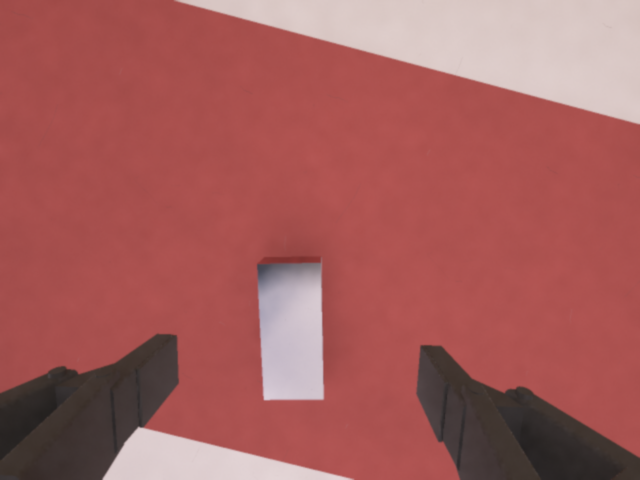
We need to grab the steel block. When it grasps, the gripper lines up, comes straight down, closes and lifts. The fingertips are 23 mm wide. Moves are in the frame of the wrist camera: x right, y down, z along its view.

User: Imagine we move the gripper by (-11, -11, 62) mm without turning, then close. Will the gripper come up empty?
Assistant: Yes

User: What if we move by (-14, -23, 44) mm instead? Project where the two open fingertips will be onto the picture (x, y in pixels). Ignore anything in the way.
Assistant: (191, 289) and (369, 296)

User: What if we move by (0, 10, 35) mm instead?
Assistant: (208, 350) and (396, 359)
